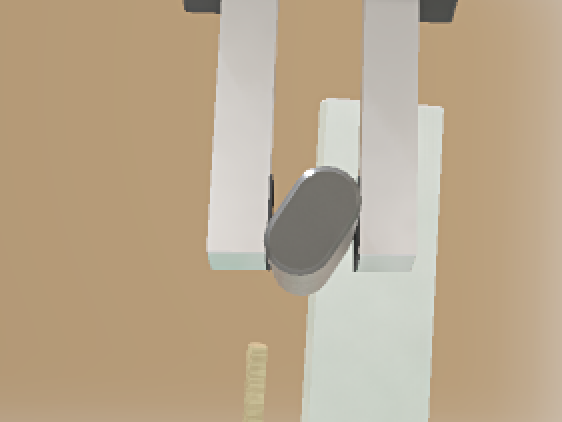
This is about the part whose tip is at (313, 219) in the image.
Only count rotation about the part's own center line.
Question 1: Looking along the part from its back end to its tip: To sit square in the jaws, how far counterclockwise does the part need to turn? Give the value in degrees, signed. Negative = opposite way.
-32
